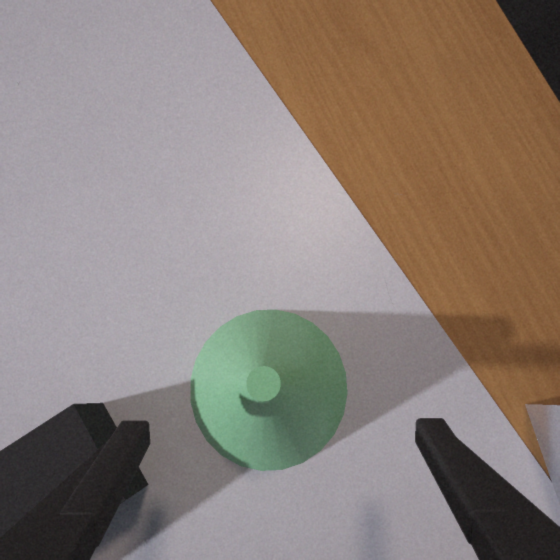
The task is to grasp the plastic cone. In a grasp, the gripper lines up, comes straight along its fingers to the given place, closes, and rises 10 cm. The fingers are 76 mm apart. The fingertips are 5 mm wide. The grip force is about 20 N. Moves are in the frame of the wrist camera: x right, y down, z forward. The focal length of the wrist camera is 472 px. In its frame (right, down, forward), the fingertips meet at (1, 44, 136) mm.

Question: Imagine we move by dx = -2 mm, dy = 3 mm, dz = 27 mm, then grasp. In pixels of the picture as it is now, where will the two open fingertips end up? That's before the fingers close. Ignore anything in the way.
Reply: (166, 414) and (386, 413)

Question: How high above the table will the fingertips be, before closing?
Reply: 41 mm

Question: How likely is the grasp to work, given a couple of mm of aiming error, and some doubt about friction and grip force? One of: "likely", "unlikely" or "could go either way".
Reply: unlikely

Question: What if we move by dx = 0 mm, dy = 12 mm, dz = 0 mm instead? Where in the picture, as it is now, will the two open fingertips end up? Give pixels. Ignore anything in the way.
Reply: (150, 474) and (414, 472)

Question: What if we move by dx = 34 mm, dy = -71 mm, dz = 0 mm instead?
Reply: (268, 186) and (532, 183)
